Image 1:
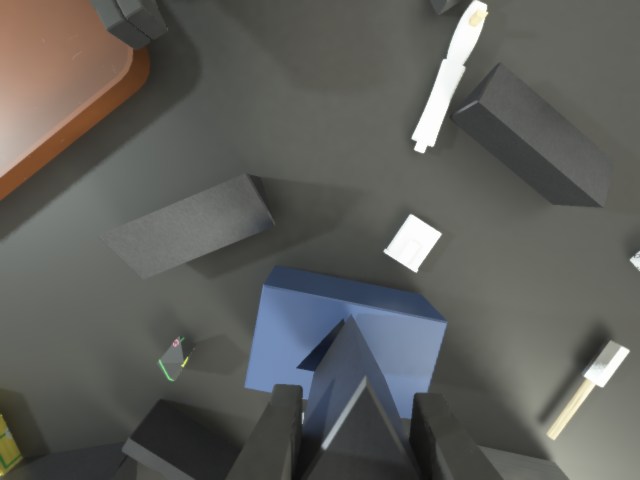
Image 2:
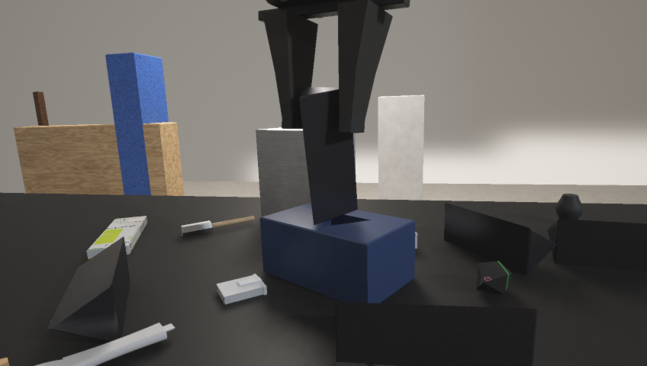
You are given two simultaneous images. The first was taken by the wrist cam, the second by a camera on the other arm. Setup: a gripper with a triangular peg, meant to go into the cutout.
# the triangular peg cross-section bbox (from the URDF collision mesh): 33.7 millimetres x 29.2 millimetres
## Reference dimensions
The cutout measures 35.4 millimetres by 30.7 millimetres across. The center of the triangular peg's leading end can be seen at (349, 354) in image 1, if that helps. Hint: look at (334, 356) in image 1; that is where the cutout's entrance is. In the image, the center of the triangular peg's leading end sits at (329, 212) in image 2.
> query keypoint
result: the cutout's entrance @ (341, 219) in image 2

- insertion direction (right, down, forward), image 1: [0.01, -0.16, 0.99]
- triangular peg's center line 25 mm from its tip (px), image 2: (325, 178)
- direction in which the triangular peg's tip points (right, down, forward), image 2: [0.09, 0.91, 0.39]

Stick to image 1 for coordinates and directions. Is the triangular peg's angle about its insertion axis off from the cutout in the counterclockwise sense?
Yes.

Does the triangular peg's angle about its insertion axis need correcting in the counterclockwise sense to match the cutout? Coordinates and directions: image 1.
No.
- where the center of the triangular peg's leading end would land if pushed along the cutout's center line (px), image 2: (329, 219)

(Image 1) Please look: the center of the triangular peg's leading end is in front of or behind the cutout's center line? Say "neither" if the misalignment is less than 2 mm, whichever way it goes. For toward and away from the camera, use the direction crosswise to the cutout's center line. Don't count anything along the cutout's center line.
in front

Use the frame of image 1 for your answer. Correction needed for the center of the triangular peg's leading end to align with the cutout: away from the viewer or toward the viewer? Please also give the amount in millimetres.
3.0 mm away
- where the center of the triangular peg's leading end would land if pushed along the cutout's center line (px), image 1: (348, 348)

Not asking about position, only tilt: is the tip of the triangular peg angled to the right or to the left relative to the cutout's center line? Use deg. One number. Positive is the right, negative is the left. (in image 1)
1

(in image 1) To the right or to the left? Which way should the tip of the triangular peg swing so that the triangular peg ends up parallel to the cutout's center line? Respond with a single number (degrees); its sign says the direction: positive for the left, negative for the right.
1
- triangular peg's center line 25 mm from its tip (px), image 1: (351, 373)

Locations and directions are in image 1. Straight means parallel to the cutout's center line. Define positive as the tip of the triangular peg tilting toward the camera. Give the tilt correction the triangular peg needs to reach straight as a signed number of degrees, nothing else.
13

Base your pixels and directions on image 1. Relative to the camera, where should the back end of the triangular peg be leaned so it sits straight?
Away from the camera
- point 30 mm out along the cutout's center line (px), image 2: (340, 175)
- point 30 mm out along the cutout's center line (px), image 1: (337, 395)
